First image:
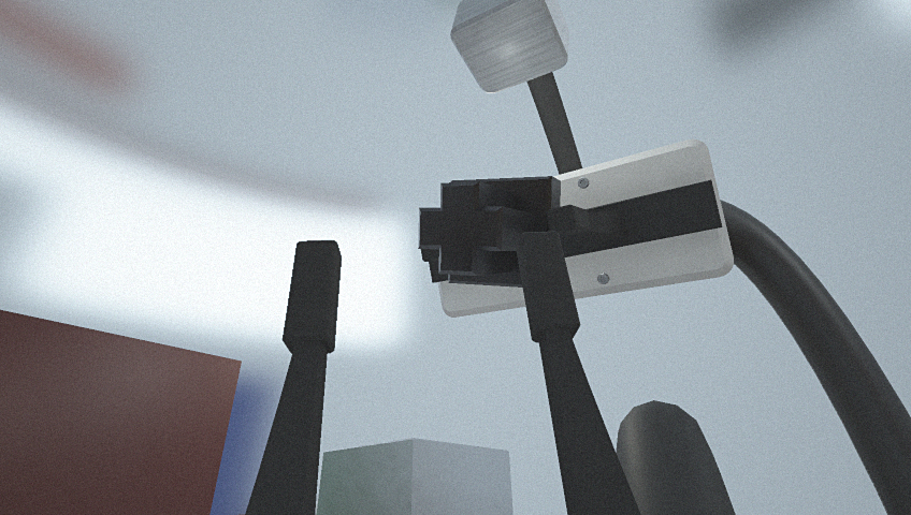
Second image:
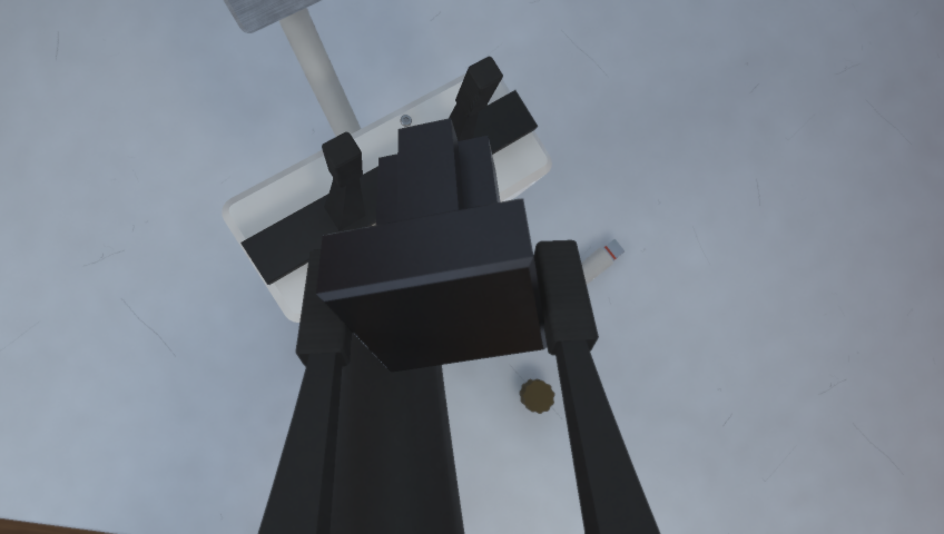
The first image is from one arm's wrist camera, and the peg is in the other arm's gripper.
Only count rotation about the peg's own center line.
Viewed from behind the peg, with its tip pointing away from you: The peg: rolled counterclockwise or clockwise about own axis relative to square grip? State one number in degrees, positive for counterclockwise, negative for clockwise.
13

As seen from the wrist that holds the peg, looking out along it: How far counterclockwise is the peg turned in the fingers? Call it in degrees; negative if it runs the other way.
13

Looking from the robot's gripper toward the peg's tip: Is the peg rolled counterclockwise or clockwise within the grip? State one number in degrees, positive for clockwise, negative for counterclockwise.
-13

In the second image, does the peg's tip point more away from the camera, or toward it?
away

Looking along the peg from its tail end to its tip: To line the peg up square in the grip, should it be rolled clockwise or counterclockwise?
clockwise
